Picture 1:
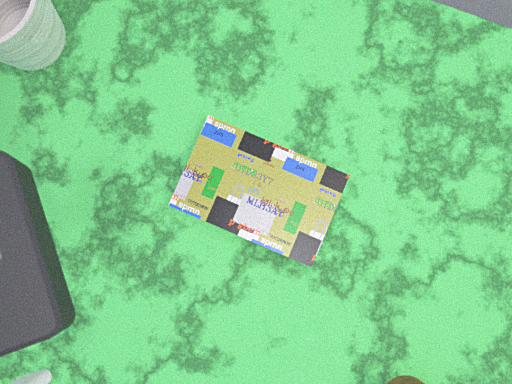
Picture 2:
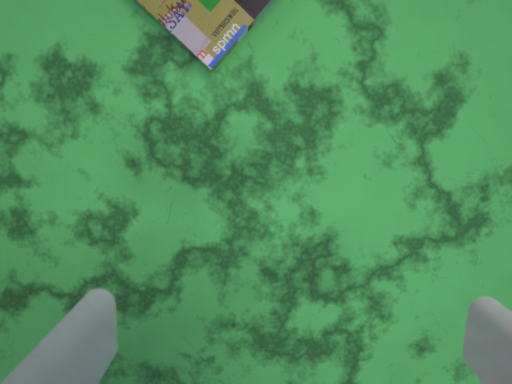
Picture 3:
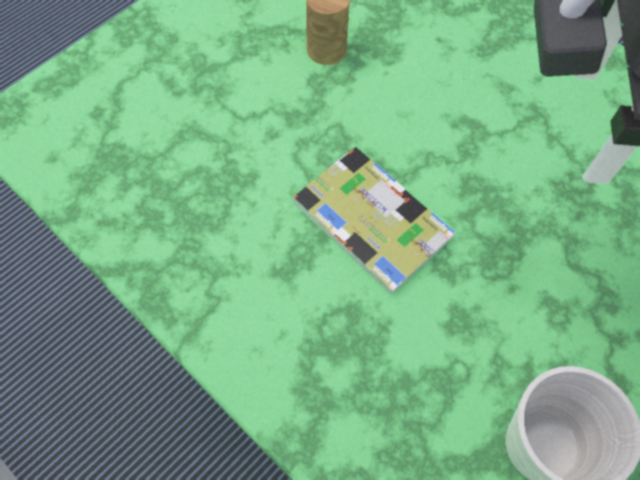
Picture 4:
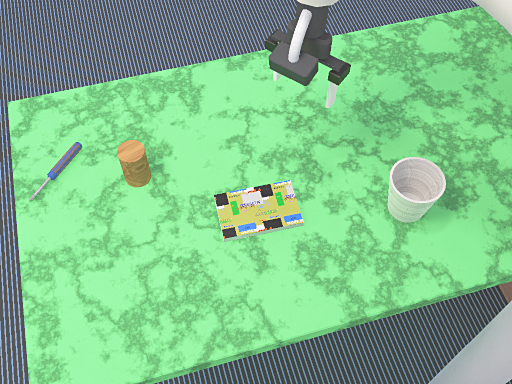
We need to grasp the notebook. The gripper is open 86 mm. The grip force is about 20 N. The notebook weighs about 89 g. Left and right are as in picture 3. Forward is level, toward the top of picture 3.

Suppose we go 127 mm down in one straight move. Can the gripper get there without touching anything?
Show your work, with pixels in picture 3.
Path of the gripper's tip: (590, 124) to (537, 208)
Height above the table: 135 mm to 8 mm
Nothing is in the way.
Answer: Yes.
